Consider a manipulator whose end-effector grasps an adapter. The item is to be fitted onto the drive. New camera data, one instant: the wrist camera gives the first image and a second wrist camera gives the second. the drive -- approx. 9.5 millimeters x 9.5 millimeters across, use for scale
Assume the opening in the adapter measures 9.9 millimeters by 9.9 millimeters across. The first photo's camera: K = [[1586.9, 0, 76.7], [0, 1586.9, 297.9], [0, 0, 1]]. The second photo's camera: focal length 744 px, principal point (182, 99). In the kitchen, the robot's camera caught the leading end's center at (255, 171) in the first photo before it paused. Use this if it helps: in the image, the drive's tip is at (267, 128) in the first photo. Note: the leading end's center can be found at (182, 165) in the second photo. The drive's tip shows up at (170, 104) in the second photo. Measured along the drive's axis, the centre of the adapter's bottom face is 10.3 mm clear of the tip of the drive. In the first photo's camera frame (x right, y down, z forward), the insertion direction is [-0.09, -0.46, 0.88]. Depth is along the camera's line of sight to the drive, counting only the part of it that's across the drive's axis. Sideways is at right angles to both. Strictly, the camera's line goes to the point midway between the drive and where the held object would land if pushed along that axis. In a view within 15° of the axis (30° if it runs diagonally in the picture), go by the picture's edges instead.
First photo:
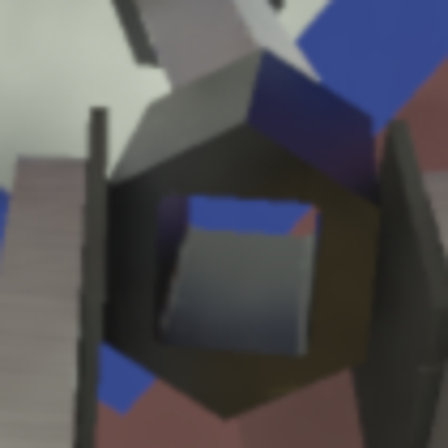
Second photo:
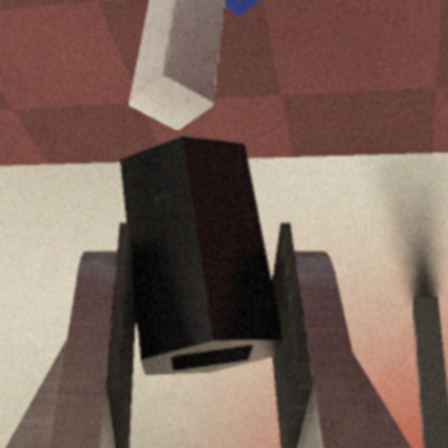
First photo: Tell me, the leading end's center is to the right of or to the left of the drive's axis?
Left
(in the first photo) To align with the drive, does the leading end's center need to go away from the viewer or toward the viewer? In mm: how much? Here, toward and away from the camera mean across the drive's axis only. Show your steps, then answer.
The first photo: leading end at (255, 171), drive at (267, 128)
The second photo: leading end at (182, 165), drive at (170, 104)
Let g be the gap along the axis, d the offset away from the first photo's camera, and s the offset to the right in the first photo
s ≈ -2.4 mm
In the first photo it looks 2.5 mm out along the axis: 0.41 g + 0.91 d + 0.02 s = 2.5
In the second photo it looks 8.3 mm out along the axis: 0.8 g - 0.49 d + 0.35 s = 8.3
Solving: g = 10.3 mm, d = -1.8 mm
Final answer: Away, 1.8 mm
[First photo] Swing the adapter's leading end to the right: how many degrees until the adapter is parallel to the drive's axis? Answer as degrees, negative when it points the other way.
-8
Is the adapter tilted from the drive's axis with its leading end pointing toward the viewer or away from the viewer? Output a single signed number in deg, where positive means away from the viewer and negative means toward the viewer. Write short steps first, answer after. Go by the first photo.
Leading end at (255, 171)
20 mm back along its center line: (240, 247)
If it were straight, that would be at (312, 288)
The difference has a component of 63.3 px toward the viewer
At about 13.25 px/mm, that's 63.3 / 13.25 = 4.8 mm
Its back end leans asin(4.8 / 20) = 14° that way, so its leading end points away from the viewer
Final answer: 14
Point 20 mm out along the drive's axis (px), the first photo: (320, 228)
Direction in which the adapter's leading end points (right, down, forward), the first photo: [0.15, -0.32, 0.93]
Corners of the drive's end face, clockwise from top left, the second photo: (127, 104), (163, 74), (215, 104), (177, 130)
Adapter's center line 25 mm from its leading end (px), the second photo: (210, 348)
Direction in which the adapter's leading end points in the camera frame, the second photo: [-0.13, -0.86, 0.49]
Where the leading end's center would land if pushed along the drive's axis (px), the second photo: (190, 107)
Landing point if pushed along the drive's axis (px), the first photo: (232, 123)
